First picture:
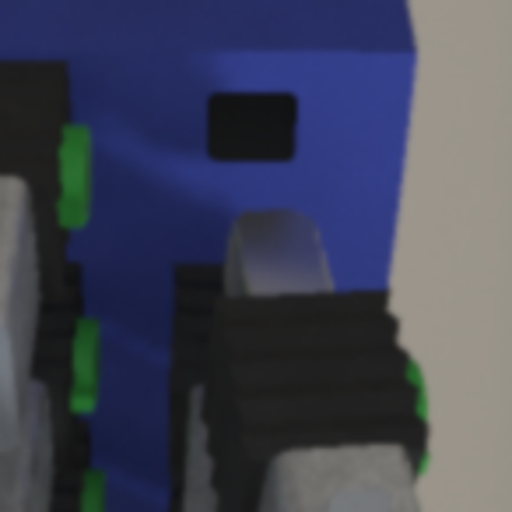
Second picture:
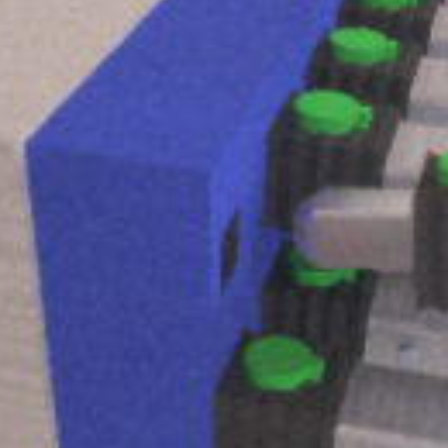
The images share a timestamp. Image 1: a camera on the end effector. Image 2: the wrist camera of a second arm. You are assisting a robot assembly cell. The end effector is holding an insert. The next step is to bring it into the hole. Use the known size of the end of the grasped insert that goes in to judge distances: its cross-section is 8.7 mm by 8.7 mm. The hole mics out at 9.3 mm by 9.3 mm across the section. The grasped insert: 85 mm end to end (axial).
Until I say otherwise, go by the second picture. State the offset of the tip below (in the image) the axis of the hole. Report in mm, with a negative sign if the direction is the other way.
-4.5

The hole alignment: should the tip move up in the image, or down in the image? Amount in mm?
Down, 4.5 mm

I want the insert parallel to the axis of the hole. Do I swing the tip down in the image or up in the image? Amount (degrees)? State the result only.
Up, 7°

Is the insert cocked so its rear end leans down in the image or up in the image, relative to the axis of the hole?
Up

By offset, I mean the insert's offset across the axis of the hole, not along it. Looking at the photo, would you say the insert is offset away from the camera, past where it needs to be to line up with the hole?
Yes

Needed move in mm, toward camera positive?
4.9 mm

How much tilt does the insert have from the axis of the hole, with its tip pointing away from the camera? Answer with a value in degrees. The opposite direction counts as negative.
4

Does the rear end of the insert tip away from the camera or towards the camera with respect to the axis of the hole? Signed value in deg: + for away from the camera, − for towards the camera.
-4

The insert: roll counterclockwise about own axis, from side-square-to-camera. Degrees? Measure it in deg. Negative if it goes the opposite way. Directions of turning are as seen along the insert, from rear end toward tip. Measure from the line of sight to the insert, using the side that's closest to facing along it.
25

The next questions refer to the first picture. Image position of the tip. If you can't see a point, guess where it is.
[263, 229]

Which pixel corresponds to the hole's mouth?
[252, 127]

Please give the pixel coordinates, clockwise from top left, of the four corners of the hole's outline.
[207, 91], [298, 92], [294, 162], [207, 161]

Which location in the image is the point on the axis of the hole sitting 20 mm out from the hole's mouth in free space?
[255, 267]

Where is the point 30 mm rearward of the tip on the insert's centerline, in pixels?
[315, 466]

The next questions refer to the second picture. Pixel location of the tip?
[298, 226]

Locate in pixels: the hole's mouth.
[230, 249]

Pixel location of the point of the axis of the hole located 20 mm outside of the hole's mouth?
[374, 272]

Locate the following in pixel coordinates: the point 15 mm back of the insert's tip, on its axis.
[405, 229]

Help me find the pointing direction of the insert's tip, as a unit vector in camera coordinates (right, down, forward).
[-0.98, -0.05, 0.18]

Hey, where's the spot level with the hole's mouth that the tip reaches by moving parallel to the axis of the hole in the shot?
[242, 217]

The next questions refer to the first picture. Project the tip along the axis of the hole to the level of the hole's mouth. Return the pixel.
[262, 175]
